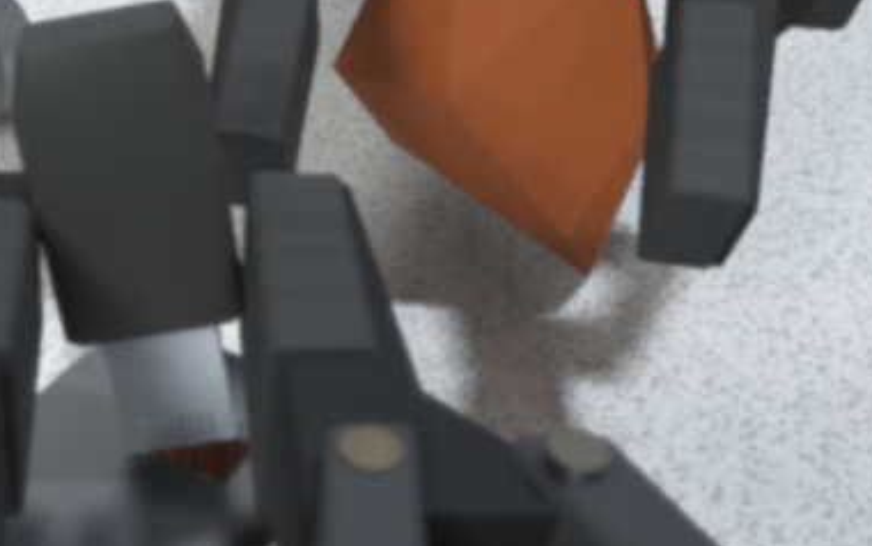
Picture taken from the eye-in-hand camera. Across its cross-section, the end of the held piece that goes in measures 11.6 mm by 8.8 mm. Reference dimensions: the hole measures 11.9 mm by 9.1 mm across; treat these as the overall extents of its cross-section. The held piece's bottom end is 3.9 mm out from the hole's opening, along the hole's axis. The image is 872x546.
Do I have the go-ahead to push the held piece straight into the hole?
No. Swing the held piece's rear end 11° right and 8° toward the camera, pivoting on its tip. Turn it 34° clockwise, as seen from its rear end. Move the held piece 1 mm right and 2 mm away from the camera. Then push it straight in.

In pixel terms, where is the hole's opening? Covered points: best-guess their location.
[191, 443]

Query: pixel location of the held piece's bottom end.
[182, 429]

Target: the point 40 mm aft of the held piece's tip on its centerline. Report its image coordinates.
[108, 79]

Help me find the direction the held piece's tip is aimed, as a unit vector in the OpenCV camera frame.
[0.18, 0.89, 0.42]

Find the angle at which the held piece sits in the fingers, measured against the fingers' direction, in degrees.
98°

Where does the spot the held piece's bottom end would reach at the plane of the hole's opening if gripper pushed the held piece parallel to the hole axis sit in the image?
[181, 456]

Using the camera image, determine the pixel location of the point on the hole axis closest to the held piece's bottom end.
[192, 416]

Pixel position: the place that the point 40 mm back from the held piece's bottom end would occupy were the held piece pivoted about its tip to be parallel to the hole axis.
[191, 97]
